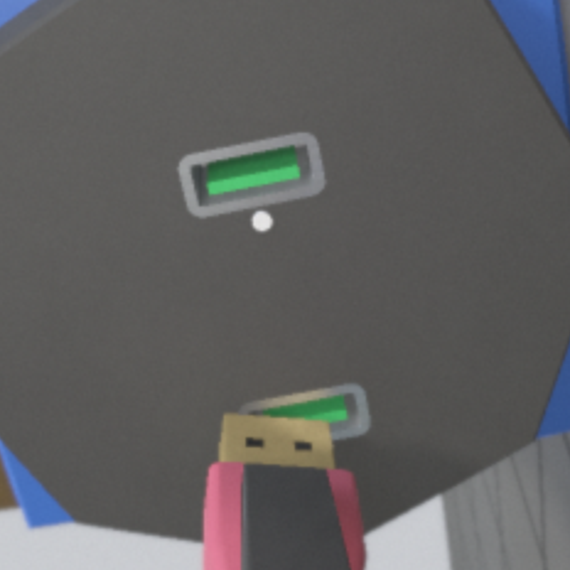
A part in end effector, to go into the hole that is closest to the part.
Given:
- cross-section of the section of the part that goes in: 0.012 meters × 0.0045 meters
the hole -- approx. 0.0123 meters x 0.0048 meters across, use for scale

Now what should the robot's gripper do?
Turn the part 17 deg anticlockwise, as seen from its rear end. Move the part 3.5 mm to the right and 0.5 mm toward the viewer. Then push it straight in.

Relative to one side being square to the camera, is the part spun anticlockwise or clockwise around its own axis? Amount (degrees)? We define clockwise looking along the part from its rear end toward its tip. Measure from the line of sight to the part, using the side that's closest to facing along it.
10 deg clockwise
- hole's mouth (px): (304, 419)
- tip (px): (274, 432)
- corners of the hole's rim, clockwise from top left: (247, 411), (354, 391), (360, 426), (255, 445)
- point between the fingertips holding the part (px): (275, 518)
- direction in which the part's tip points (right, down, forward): [0.00, -0.37, 0.93]
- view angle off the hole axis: 33 deg
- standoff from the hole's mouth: 1.4 mm
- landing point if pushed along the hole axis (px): (274, 426)
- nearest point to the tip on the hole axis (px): (305, 425)
